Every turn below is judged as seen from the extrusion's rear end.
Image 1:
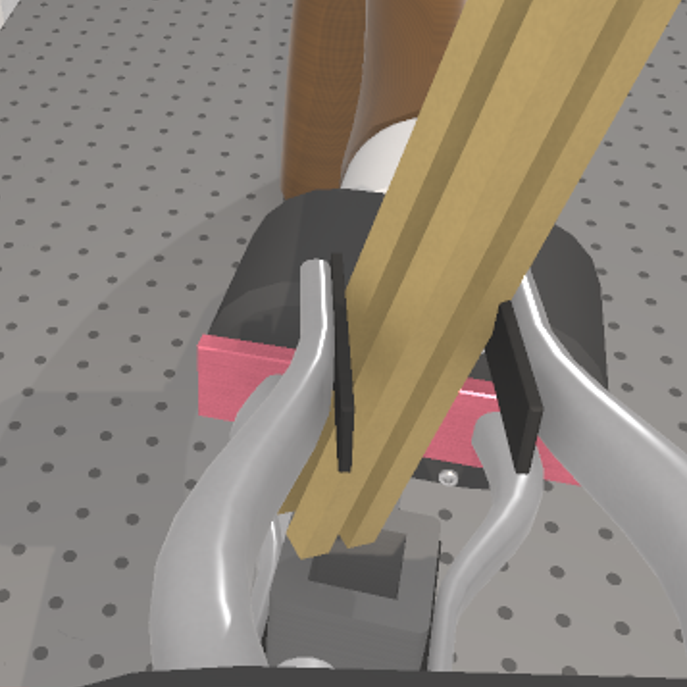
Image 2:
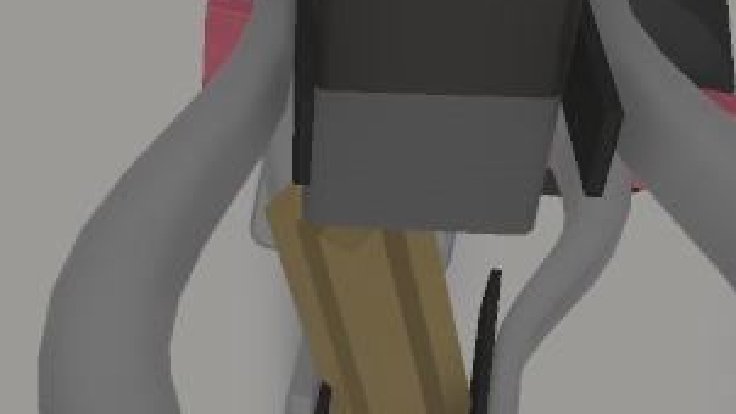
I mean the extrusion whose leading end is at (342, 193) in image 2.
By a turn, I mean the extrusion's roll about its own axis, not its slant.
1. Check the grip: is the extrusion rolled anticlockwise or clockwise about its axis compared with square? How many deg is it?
28° anticlockwise

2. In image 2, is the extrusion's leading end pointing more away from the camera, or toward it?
Toward
